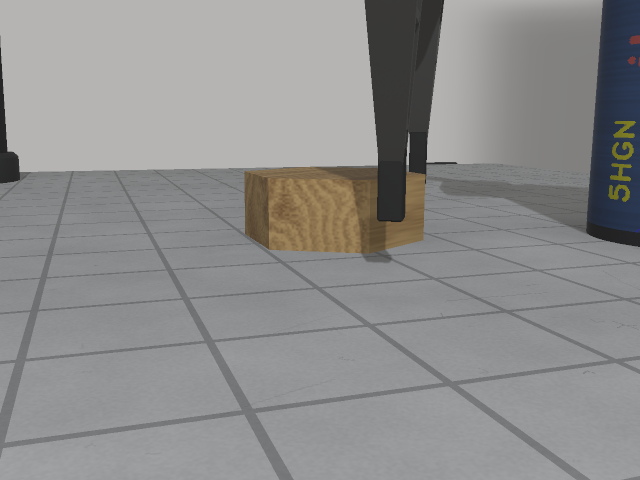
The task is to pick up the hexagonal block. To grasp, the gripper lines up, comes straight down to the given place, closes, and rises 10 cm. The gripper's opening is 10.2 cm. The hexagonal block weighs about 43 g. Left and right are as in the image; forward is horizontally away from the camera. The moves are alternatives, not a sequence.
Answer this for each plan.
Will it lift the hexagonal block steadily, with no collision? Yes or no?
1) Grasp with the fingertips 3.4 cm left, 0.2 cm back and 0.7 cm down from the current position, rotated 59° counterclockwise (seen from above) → Yes
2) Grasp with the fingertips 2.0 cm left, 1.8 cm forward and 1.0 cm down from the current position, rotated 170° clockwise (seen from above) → Yes
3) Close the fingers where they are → No
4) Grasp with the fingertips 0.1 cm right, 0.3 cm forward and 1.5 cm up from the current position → No
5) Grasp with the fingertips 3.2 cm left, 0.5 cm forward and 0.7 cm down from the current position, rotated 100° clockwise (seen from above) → Yes
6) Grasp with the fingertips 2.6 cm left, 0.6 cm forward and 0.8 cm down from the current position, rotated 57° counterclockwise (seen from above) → Yes
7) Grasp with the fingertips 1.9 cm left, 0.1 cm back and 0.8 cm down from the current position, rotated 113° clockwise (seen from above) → Yes
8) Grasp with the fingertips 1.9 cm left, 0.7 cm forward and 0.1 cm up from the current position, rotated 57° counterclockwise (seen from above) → Yes
